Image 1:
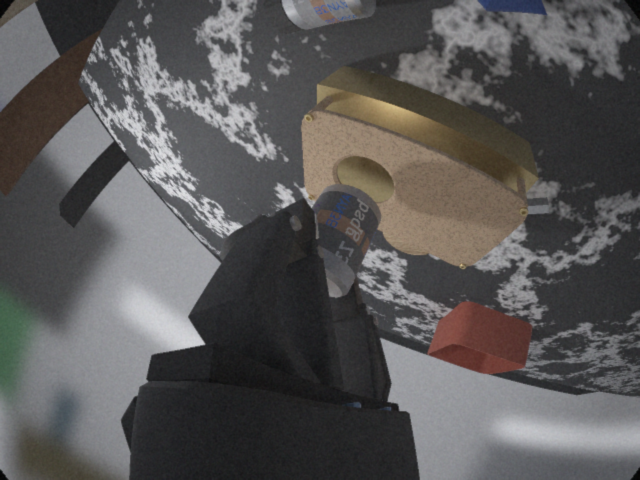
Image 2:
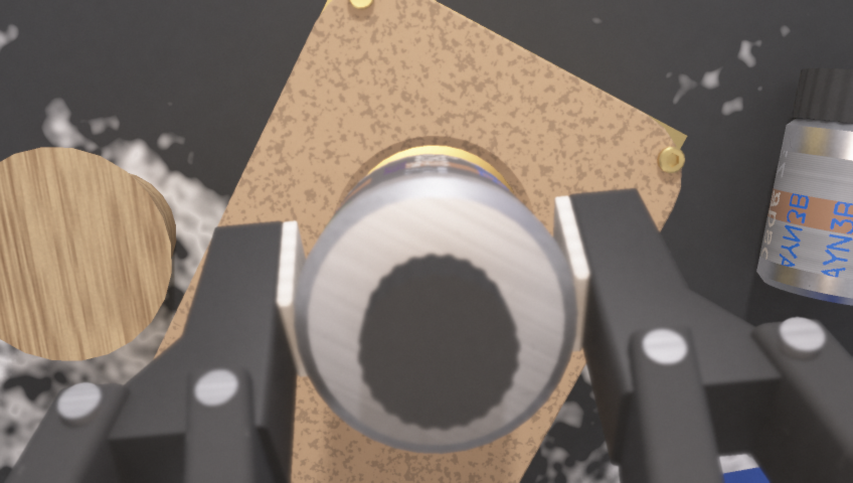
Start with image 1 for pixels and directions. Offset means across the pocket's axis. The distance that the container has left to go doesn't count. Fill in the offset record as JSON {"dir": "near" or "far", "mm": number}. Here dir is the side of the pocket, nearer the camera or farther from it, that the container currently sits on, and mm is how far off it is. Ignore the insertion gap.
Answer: {"dir": "far", "mm": 1.4}
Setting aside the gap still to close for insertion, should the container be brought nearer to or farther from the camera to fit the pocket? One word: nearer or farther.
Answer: nearer
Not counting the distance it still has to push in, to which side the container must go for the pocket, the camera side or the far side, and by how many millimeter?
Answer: To the camera side, 1.4 mm.
